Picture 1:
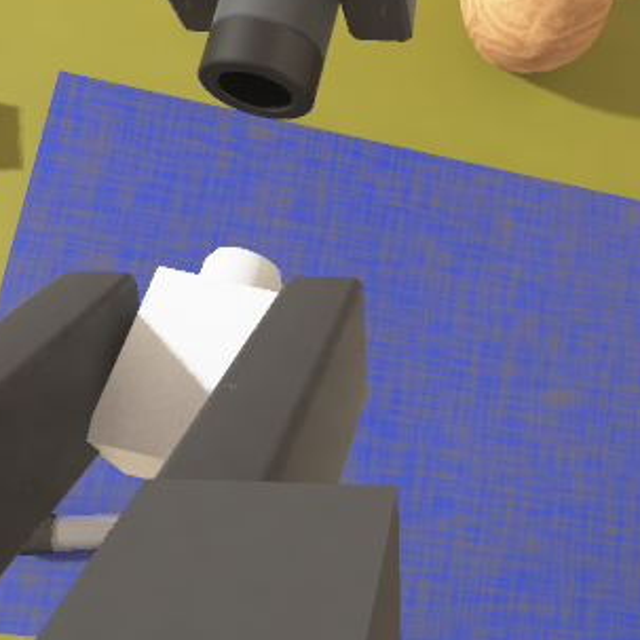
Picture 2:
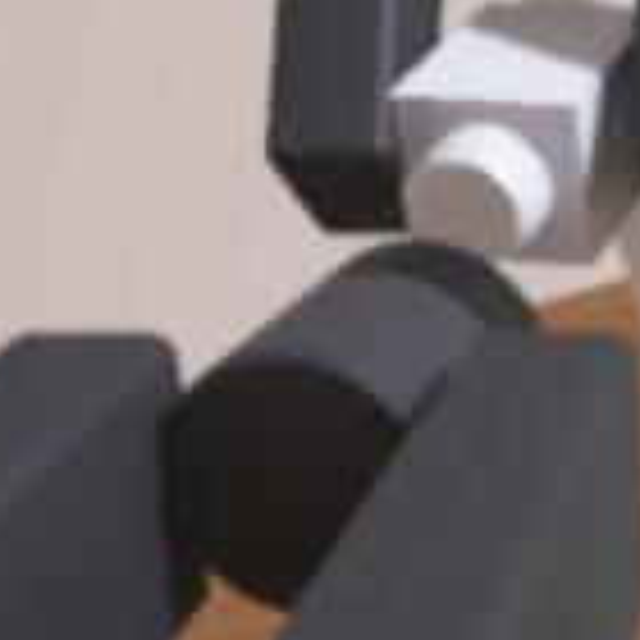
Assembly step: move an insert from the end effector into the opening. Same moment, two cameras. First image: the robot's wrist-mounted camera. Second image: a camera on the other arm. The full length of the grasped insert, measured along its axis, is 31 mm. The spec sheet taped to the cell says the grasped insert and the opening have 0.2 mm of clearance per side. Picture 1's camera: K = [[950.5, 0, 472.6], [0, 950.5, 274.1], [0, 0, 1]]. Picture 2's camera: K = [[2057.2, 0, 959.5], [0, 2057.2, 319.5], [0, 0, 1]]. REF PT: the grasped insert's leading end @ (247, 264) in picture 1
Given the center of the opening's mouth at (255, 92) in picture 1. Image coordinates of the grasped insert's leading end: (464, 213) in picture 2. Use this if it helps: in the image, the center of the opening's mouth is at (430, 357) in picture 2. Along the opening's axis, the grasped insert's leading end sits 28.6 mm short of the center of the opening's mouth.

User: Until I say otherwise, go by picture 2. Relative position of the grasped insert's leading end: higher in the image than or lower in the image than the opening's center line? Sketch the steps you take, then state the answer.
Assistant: Tip at (464, 213), opening at (430, 357)
Gap along the axis ≈ 28.6 mm
Pushed straight in, it lands at (336, 321)
Its miss has a component of 33.5 px up in the image
Scale that way ≈ 12.99 px/mm
Offset = 33.5 / 12.99 = 2.6 mm
=> higher

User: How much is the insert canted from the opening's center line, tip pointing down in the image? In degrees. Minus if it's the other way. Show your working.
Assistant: Tip at (464, 213)
30 mm back along its center line: (576, 84)
If it were straight, that would be at (563, 130)
The difference has a component of 46.7 px up in the image
At about 9.9 px/mm, that's 46.7 / 9.9 = 4.7 mm
Its rear end leans asin(4.7 / 30) = 9° that way, so its tip points down in the image
=> 9

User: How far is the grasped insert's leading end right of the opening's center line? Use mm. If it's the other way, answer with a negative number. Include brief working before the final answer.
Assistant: Tip at (464, 213), opening at (430, 357)
Gap along the axis ≈ 28.6 mm
Pushed straight in, it lands at (336, 321)
Its miss has a component of 91.0 px left
Scale that way ≈ 13.29 px/mm
Offset = 91.0 / 13.29 = 6.8 mm
=> -6.8

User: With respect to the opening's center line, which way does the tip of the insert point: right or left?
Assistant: left
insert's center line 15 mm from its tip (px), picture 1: (210, 358)
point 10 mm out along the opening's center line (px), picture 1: (239, 149)
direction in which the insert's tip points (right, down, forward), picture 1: [0.24, -0.87, 0.44]
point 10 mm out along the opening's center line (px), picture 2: (474, 313)
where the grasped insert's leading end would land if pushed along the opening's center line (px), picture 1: (294, 90)
